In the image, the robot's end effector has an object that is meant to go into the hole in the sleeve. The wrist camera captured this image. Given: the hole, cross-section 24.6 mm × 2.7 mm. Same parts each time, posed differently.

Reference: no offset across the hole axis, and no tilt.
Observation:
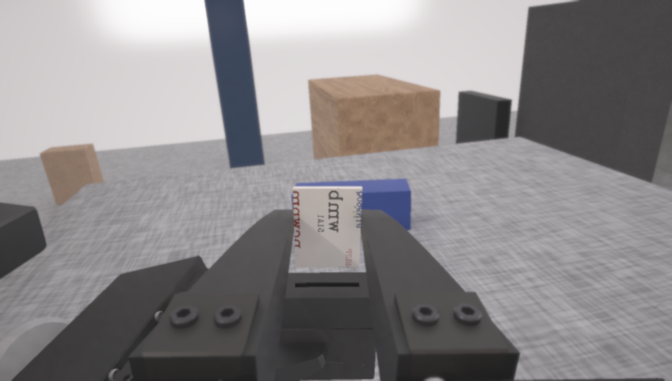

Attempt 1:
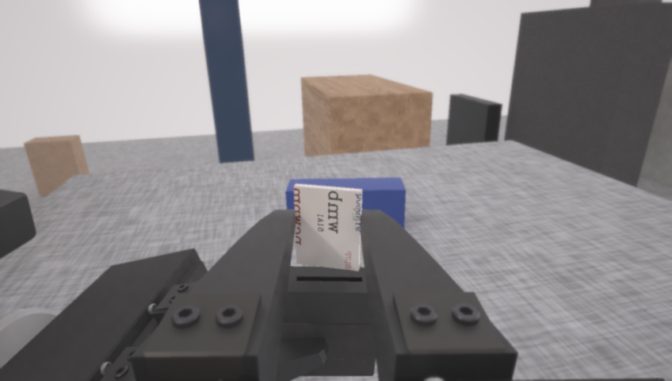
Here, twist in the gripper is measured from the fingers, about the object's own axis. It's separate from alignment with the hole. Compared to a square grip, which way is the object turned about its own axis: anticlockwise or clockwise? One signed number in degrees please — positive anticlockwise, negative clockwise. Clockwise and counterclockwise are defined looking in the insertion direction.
-13

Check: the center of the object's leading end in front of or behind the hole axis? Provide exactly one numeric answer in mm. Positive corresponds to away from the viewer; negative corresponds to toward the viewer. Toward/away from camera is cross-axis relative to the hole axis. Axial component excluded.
1.6

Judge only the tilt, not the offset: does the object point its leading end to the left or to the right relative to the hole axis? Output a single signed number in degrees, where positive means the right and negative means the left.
2

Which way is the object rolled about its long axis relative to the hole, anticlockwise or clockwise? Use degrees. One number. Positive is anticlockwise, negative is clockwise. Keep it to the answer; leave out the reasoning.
-14

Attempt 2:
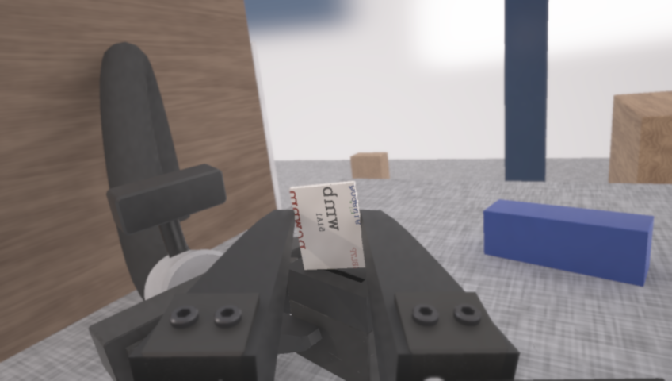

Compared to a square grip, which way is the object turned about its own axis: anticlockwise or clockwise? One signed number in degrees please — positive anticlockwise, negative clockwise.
-15

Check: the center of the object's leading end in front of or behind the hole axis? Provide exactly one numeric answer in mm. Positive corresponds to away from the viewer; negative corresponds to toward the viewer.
0.2

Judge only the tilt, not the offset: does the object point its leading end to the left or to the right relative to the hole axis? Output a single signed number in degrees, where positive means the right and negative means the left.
5

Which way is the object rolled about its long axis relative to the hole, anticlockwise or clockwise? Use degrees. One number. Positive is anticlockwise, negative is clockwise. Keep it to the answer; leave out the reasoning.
25

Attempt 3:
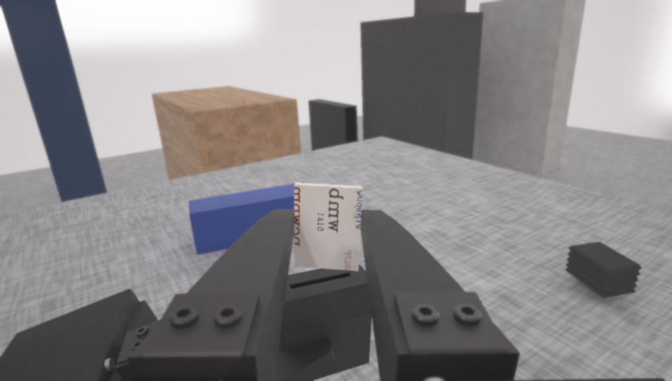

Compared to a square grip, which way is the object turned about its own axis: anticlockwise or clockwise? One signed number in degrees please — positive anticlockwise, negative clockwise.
-7

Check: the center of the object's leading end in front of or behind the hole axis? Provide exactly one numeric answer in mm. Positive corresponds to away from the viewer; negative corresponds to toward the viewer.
-3.8

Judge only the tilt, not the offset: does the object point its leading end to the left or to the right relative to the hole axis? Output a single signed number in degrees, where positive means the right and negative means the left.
-1

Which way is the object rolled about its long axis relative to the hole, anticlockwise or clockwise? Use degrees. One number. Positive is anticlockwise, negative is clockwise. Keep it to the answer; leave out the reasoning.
-28

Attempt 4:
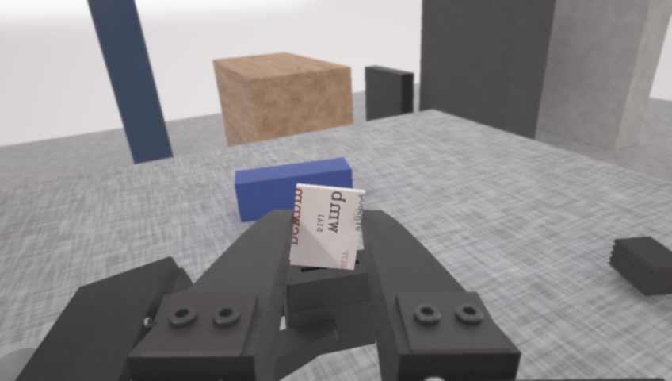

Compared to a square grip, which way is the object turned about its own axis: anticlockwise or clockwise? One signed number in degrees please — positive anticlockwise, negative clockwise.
0

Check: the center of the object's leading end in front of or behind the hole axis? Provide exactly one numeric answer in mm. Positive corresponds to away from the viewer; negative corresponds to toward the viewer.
-11.9

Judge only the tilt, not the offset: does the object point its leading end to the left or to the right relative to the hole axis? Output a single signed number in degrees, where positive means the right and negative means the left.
-6

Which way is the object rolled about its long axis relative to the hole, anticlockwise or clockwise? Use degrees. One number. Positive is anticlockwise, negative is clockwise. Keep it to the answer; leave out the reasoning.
-13
